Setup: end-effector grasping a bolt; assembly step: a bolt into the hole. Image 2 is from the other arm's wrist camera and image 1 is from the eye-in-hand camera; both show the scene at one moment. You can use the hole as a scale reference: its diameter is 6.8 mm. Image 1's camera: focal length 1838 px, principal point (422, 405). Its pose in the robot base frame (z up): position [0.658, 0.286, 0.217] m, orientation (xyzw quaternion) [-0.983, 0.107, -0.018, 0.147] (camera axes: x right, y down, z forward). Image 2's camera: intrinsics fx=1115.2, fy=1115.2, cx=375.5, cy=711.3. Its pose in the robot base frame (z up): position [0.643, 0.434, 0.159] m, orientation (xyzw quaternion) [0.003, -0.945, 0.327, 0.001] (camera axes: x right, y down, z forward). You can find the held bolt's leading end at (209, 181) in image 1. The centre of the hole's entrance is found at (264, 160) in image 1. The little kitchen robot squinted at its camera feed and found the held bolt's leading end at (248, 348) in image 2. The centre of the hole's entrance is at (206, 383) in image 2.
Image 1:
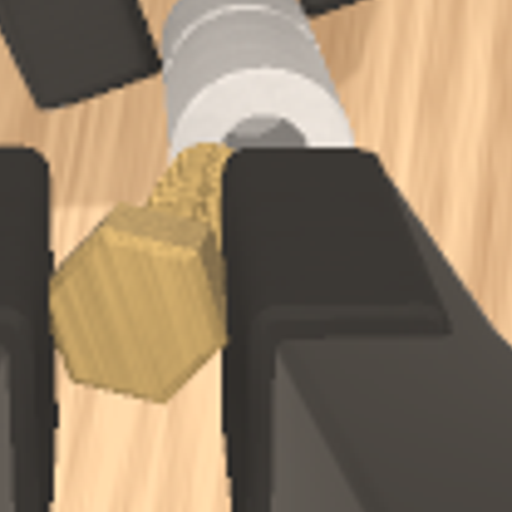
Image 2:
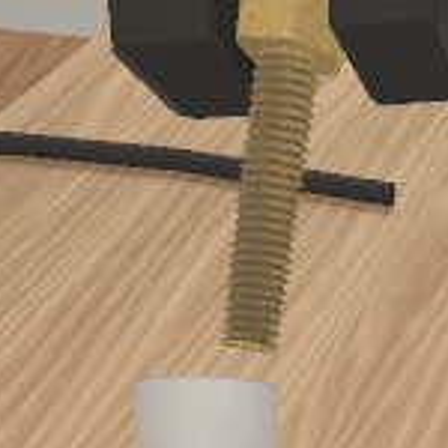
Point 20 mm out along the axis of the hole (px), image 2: (202, 161)
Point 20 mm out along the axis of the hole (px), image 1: (286, 255)

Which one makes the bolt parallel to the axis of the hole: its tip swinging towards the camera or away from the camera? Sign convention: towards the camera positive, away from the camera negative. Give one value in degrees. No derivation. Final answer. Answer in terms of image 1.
+5
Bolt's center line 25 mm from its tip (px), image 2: (288, 60)
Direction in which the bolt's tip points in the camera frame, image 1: [0.03, -0.36, 0.93]

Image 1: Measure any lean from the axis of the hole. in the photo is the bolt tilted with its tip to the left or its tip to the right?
right

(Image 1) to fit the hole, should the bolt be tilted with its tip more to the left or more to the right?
left
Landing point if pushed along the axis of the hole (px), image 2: (248, 383)
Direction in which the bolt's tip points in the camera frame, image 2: [-0.17, 0.95, 0.25]
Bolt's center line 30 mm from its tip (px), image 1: (135, 314)
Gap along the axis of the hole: 3 mm
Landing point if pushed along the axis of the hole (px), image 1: (207, 168)

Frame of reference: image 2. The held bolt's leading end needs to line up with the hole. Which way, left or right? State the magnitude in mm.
Left, 4 mm
